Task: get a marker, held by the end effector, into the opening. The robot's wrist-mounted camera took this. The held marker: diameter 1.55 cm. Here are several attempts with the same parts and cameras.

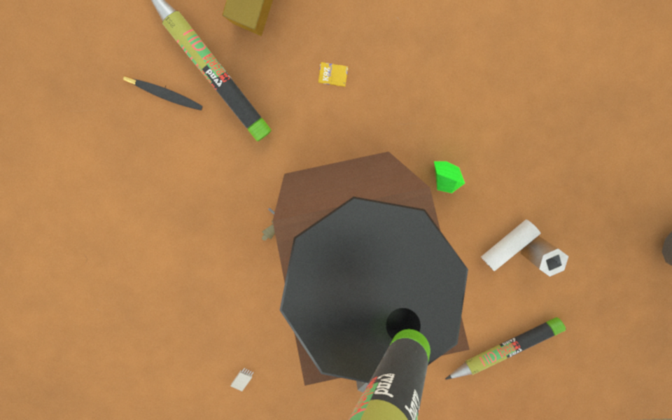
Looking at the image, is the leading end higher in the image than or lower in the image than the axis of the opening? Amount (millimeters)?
Lower, 5.2 mm
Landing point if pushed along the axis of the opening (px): [402, 337]

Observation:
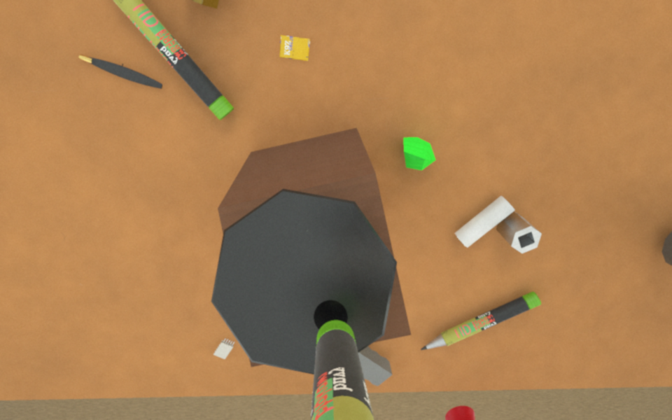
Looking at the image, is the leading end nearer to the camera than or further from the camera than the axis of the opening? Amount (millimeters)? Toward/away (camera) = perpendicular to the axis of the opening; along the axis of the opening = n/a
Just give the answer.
Further, 2.4 mm
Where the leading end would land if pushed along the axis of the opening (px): [338, 324]

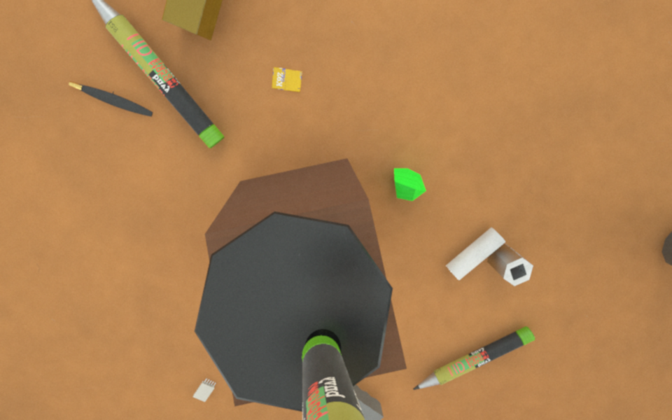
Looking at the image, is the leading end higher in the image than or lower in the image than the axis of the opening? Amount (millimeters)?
Lower, 0.2 mm
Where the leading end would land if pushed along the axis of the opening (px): [322, 348]

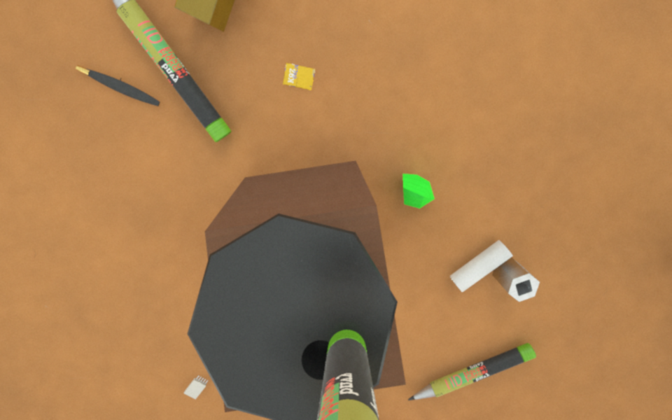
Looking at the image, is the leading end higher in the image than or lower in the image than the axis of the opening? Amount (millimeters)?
Higher, 5.3 mm
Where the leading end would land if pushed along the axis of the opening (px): [346, 346]

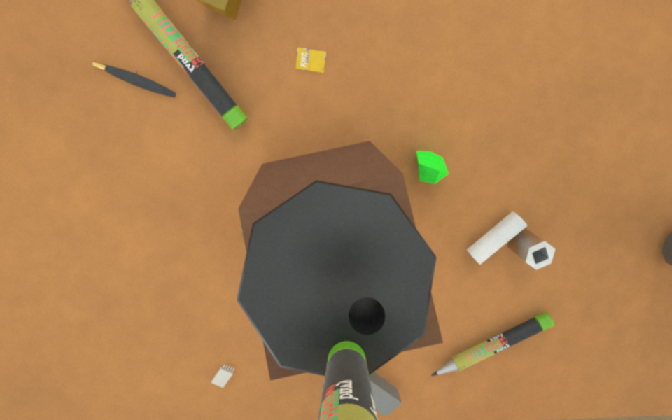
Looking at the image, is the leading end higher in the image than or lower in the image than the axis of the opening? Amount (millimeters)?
Lower, 16.6 mm
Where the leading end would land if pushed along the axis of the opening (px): [346, 355]

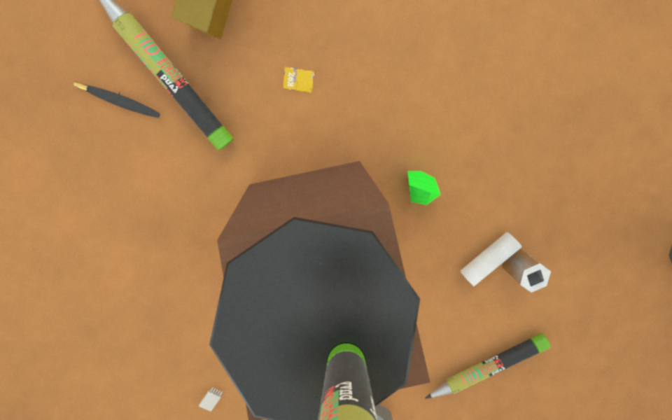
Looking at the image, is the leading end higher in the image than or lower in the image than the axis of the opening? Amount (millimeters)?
Higher, 0.1 mm
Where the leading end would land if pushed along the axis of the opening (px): [346, 362]
